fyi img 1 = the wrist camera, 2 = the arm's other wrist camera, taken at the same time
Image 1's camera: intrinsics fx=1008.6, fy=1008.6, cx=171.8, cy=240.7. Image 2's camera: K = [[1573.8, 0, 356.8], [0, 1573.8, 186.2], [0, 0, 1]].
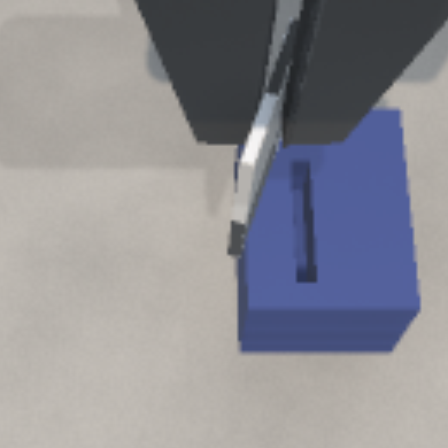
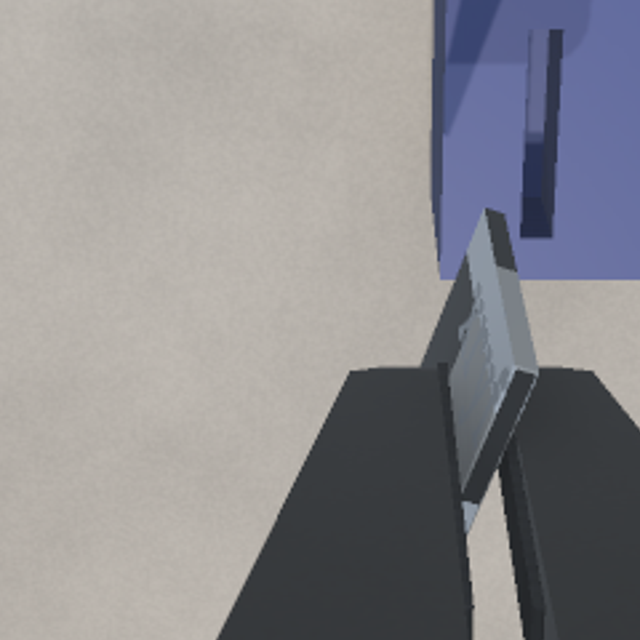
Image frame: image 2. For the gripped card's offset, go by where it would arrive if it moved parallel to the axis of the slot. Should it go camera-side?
Yes.
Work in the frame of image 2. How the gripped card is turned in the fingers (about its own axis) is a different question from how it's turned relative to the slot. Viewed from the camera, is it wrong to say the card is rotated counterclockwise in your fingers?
Yes
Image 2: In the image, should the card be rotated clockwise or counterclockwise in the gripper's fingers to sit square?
counterclockwise
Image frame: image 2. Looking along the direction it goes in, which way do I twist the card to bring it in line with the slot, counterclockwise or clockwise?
Twist it 19° counterclockwise.
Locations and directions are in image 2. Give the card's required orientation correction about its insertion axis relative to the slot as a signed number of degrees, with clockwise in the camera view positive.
-19°
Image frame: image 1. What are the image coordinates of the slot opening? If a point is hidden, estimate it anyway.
(303, 219)
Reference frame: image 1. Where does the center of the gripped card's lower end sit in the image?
(255, 192)
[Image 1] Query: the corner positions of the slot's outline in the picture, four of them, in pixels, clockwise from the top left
(290, 160), (309, 160), (317, 282), (296, 282)
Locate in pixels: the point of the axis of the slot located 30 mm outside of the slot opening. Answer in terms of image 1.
(325, 145)
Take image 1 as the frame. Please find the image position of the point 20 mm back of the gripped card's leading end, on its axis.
(266, 132)
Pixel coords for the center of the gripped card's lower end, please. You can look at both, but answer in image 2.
(451, 314)
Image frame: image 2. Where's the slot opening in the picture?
(541, 136)
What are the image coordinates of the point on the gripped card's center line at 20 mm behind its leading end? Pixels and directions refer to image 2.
(464, 416)
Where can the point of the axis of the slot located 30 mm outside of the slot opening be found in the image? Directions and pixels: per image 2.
(574, 244)
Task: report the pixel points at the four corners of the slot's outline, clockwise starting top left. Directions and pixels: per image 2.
(528, 28), (563, 28), (552, 238), (519, 238)
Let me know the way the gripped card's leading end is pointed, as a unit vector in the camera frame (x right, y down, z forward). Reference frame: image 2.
[0.00, -0.38, 0.93]
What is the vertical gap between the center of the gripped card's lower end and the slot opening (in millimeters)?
28.8
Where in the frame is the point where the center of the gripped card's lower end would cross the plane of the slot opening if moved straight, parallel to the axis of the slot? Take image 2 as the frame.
(437, 202)
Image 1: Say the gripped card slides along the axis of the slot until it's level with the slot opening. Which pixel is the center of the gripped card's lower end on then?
(244, 259)
